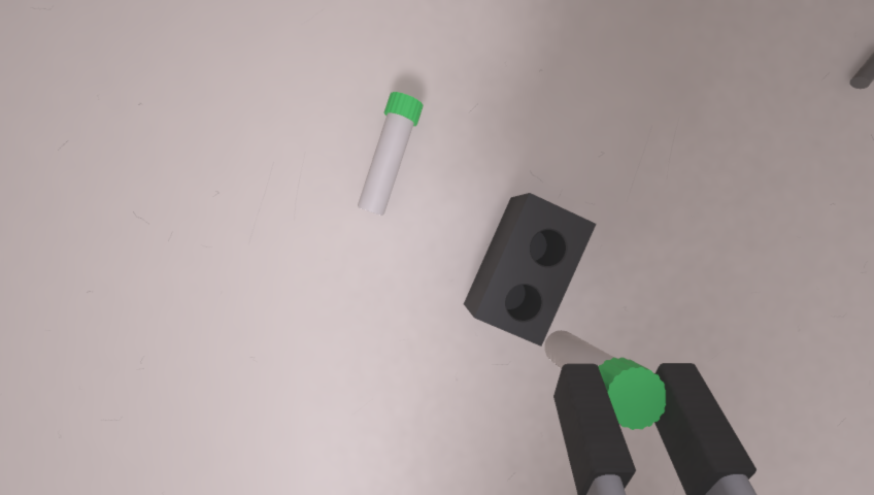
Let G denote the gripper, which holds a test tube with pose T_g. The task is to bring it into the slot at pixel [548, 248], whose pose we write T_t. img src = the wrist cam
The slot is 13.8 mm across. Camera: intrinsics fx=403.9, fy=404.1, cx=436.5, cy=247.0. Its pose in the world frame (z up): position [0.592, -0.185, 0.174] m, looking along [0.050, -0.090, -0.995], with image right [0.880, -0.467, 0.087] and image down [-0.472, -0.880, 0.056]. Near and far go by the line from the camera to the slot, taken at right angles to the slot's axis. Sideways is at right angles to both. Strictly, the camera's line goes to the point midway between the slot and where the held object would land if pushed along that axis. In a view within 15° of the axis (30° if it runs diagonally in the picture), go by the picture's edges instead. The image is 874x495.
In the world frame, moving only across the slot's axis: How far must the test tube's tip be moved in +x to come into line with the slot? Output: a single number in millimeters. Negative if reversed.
17
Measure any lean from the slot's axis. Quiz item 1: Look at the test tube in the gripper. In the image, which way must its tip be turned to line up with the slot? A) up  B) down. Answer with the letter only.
A
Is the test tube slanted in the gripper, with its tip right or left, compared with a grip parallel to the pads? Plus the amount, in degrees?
Left, 4°
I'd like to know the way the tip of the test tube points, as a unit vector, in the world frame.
[0.00, -0.06, -1.00]
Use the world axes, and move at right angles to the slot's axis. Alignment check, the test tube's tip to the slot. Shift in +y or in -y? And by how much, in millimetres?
+y, 28 mm
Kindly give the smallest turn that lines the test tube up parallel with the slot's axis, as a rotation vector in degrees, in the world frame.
[3, 0, 0]
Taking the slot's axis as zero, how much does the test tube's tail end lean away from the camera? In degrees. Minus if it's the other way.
-3
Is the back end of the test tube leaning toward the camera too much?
Yes
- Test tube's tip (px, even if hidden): (559, 346)
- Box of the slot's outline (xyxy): [530, 229, 566, 266]
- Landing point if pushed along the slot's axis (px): (543, 333)
